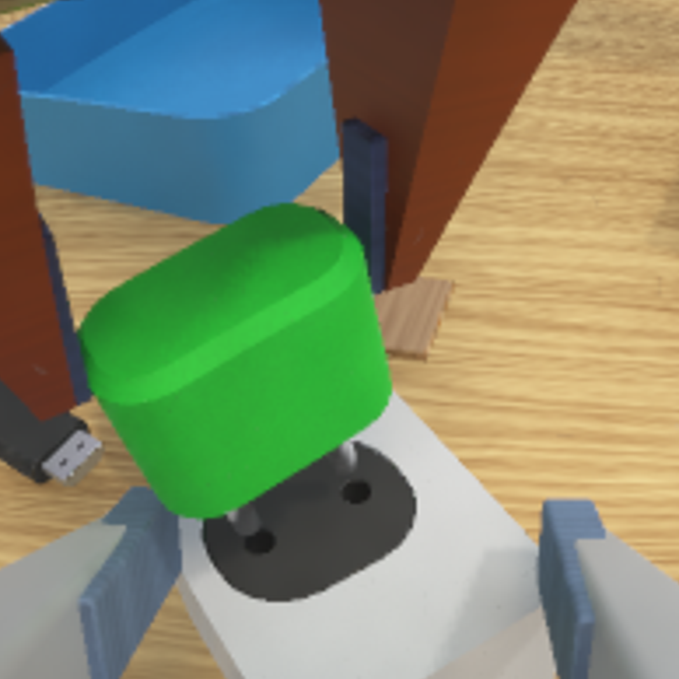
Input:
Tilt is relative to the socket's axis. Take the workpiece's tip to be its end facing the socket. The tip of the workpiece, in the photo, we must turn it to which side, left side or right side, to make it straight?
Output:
left
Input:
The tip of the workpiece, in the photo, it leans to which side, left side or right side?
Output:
right
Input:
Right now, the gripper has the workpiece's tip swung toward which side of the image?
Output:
Right
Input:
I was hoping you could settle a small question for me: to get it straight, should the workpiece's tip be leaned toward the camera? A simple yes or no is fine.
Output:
Yes
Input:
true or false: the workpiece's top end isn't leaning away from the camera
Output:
true
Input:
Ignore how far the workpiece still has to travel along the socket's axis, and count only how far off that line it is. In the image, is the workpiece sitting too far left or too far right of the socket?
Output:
Left
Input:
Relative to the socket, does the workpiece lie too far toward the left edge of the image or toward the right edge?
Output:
It lies too far toward the left edge.
